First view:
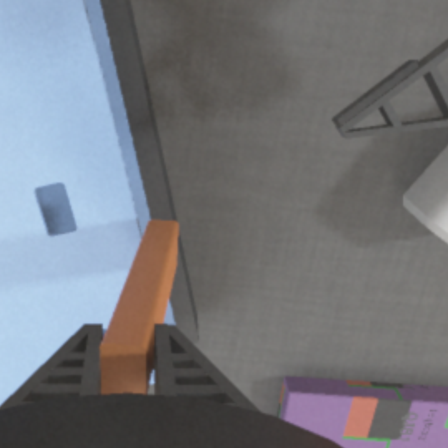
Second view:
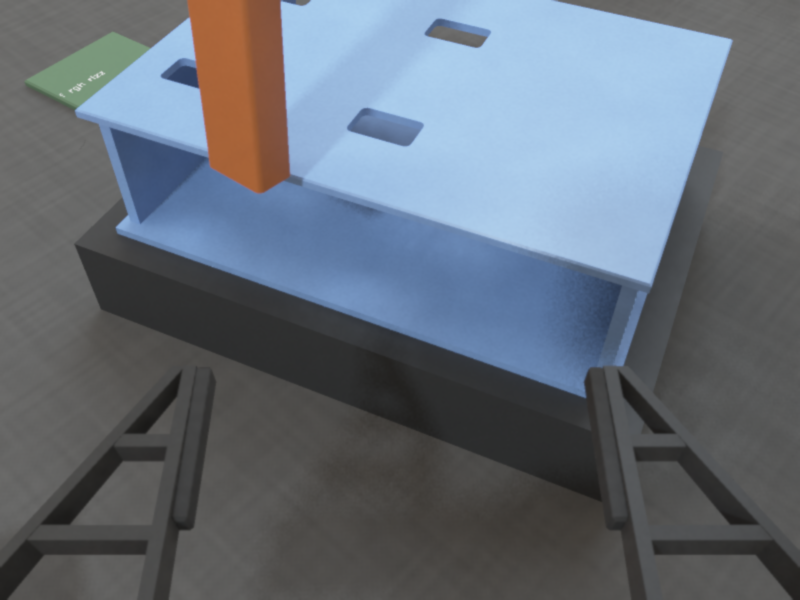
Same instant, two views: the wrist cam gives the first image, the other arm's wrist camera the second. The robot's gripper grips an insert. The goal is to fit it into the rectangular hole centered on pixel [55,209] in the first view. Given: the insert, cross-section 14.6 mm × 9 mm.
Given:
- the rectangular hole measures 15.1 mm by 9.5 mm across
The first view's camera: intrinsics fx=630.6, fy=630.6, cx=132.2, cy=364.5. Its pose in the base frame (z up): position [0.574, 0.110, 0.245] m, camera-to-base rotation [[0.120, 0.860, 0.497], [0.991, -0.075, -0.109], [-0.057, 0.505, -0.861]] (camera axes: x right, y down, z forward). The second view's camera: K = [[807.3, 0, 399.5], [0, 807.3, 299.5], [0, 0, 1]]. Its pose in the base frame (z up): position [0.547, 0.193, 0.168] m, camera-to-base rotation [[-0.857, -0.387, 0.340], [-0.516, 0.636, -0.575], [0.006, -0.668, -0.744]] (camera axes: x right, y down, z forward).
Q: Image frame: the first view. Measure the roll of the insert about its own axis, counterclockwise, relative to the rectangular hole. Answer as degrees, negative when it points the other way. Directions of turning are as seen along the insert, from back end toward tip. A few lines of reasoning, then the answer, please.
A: Across its tip, its midline runs from [147, 243] to [177, 245]
Matched to the rectangular hole, that would run from [147, 247] to [177, 241]
So it's rolled about 14° clockwise
=> -14
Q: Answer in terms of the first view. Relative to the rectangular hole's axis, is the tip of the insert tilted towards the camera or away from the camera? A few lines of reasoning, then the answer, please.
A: Tip at [162, 244]
50 mm back along its center line: [139, 322]
If it were straight, that would be at [158, 319]
The difference has a component of 8.1 px away from the camera
At about 3.98 px/mm, that's 8.1 / 3.98 = 2.0 mm
Its back end leans asin(2.0 / 50) = 2° that way, so its tip points towards the camera
=> Towards
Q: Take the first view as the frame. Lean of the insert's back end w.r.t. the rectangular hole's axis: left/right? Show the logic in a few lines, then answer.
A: Tip at [162, 244]
50 mm back along its center line: [139, 322]
If it were straight, that would be at [158, 319]
The difference has a component of 17.5 px left
At about 4.38 px/mm, that's 17.5 / 4.38 = 4.0 mm
Its back end leans asin(4.0 / 50) = 5° that way, so its tip points right
=> Left
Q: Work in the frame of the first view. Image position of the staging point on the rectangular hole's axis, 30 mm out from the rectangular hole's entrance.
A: [36, 244]
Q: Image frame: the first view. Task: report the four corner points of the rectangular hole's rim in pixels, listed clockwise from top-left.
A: [32, 188], [63, 181], [78, 230], [48, 237]
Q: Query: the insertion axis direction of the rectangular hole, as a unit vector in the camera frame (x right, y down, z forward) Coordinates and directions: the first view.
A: [0.06, -0.51, 0.86]
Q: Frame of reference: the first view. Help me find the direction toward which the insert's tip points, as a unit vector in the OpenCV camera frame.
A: [0.14, -0.51, 0.84]
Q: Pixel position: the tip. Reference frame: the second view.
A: [250, 170]
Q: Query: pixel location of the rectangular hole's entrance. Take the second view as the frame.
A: [385, 126]
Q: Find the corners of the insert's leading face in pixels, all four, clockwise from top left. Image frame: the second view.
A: [207, 165], [240, 146], [293, 174], [259, 195]
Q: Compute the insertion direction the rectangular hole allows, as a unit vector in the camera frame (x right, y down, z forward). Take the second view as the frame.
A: [-0.01, 0.67, 0.74]
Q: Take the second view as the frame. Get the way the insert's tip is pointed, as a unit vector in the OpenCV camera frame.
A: [-0.05, 0.72, 0.69]
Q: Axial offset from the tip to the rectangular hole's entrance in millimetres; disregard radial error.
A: 3.8 mm
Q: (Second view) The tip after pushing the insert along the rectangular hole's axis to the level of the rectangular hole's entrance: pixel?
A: [252, 185]
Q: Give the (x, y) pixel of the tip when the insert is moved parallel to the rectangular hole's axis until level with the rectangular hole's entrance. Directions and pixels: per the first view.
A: [162, 240]
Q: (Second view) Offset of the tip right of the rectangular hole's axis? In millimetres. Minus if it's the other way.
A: -28.4
